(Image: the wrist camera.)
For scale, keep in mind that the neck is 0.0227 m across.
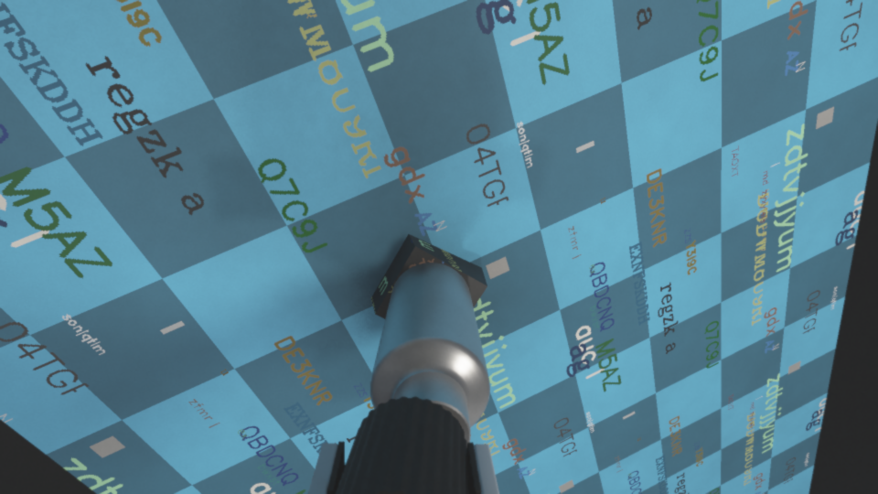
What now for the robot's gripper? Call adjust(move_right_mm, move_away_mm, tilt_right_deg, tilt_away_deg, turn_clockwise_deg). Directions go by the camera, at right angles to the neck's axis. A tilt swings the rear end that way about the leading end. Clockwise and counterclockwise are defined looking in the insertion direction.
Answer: adjust(4.8, 0.0, 3, 3, 0)

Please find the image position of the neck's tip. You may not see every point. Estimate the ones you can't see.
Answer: (429,437)

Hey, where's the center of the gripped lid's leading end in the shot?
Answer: (411,446)

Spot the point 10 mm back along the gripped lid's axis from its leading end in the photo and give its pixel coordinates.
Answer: (406,474)

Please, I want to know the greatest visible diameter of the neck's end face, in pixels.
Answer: 79

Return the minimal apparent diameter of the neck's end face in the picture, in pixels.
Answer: 66

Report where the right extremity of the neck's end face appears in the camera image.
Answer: (469,438)

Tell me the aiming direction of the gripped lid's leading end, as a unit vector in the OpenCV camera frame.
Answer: [0.04, -0.22, 0.98]

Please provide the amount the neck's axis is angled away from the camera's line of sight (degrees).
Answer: 40

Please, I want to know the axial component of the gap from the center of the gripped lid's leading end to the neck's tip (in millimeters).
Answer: 3.7

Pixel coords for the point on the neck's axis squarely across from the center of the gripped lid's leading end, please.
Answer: (429,447)

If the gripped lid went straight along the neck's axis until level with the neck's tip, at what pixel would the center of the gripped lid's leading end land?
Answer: (411,436)

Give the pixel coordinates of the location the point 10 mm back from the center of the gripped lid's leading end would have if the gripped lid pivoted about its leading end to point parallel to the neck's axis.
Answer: (409,476)
